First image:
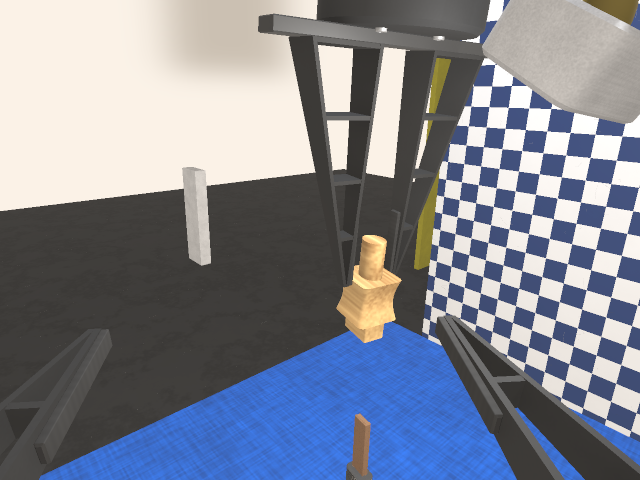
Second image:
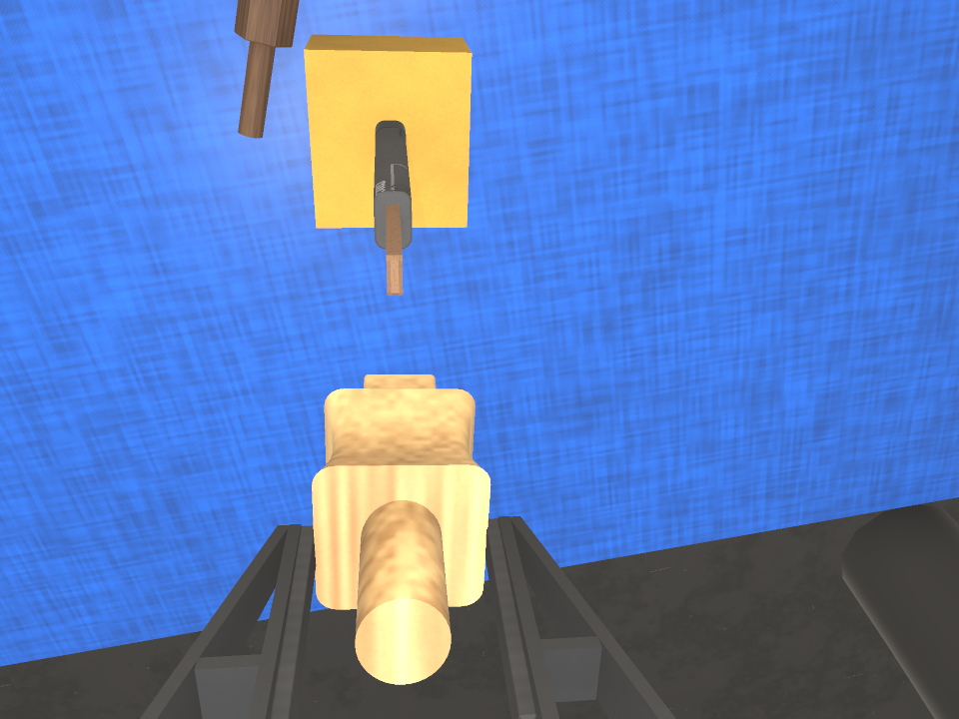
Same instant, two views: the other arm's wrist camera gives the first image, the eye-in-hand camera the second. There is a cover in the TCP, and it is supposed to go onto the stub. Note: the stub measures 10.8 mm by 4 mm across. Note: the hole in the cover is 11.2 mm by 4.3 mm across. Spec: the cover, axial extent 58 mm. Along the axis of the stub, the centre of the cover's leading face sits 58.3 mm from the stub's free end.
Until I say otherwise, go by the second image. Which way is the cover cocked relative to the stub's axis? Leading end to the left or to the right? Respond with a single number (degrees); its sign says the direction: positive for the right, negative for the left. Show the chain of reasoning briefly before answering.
Leading end at (399, 420)
50 mm back along its center line: (402, 600)
If it were straight, that would be at (405, 621)
The difference has a component of 2.2 px to the left
At about 7.34 px/mm, that's 2.2 / 7.34 = 0.3 mm
Its rear end leans asin(0.3 / 50) = 0° that way
=> 0

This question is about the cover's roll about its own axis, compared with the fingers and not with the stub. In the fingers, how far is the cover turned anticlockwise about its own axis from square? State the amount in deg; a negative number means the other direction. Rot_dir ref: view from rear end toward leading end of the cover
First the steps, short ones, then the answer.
Across its leading end, its midline runs from (364, 420) to (433, 420)
Square in the fingers, that would run from (364, 421) to (433, 419)
So it's rolled about 2° clockwise
=> -2

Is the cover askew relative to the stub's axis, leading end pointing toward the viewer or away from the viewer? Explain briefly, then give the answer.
If it were straight, the cover would be seen about 34° from end-on
It's seen about 29° from end-on
Its rear end leans 34 - 29 = 5° toward the viewer, so its leading end points away from the viewer
=> Away

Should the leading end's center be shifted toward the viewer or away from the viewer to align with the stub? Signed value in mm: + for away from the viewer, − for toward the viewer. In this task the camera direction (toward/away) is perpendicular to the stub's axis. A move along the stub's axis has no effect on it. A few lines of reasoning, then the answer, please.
The second image: leading end at (399, 420), stub at (394, 276)
The first image: leading end at (363, 331), stub at (362, 418)
Let g be the gap along the axis, d the offset away from the second image's camera, and s the offset to the right in the second image
s ≈ 0.0 mm
In the second image it looks 27.4 mm out along the axis: 0.4 g + 0.92 d = 27.4
In the first image it looks 46.5 mm out along the axis: 0.76 g + 0.49 d - 0.42 s = 46.5
Solving: g = 58.3 mm, d = 4.4 mm
=> -4.4

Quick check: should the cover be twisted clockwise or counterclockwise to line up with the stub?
counterclockwise

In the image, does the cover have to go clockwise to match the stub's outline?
No.

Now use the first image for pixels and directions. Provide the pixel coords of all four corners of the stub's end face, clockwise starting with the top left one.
(355, 414), (360, 412), (370, 422), (365, 424)

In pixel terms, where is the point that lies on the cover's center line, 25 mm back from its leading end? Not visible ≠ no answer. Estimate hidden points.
(367, 293)

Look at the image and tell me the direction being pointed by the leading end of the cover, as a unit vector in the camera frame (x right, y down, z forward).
[-0.07, 0.93, 0.36]

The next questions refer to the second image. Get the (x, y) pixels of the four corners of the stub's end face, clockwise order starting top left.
(386, 257), (401, 257), (402, 296), (387, 296)

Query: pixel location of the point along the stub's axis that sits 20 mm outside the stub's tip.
(395, 311)

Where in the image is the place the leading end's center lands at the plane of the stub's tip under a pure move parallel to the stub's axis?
(395, 293)

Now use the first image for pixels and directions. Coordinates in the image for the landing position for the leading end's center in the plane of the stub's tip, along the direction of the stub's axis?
(358, 414)
